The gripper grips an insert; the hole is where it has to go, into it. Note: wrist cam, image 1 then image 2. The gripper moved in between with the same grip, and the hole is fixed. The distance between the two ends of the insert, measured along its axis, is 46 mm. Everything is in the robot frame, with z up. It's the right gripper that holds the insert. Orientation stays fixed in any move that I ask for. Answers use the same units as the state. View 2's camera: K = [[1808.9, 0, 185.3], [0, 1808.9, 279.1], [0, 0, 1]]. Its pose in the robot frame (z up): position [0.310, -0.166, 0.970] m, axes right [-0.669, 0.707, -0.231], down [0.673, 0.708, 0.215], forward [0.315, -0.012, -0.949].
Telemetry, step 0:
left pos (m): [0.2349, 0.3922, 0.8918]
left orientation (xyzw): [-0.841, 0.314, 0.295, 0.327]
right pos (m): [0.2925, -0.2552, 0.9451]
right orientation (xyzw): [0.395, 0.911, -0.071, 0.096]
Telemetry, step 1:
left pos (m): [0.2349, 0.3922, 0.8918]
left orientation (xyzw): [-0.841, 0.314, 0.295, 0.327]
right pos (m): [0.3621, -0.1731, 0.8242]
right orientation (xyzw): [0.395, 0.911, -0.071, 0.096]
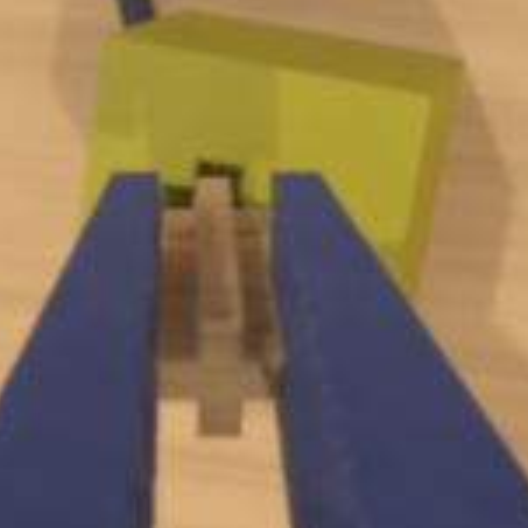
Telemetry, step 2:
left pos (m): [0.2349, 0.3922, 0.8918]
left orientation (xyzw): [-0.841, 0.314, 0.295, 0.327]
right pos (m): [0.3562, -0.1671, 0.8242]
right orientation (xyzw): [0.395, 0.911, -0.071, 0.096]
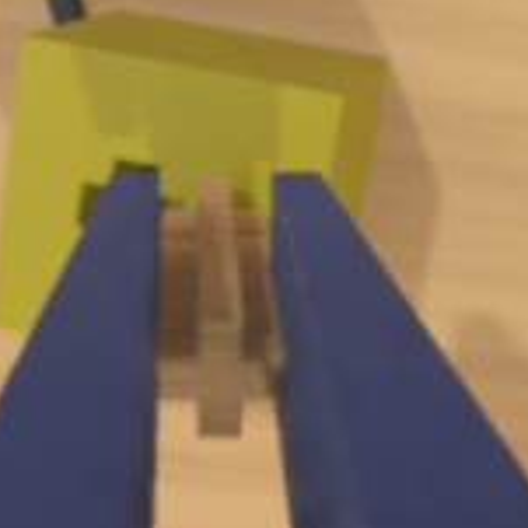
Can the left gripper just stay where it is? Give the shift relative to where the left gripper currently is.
[0.0000, 0.0000, 0.0000]
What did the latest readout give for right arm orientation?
[0.395, 0.911, -0.071, 0.096]
